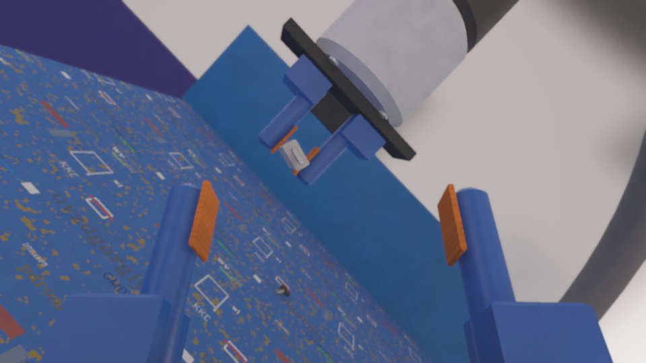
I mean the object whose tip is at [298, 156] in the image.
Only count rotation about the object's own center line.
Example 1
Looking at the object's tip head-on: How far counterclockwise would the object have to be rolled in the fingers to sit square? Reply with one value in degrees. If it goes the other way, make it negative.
+15
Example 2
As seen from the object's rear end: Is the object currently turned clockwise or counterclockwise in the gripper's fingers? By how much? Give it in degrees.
counterclockwise, 15°
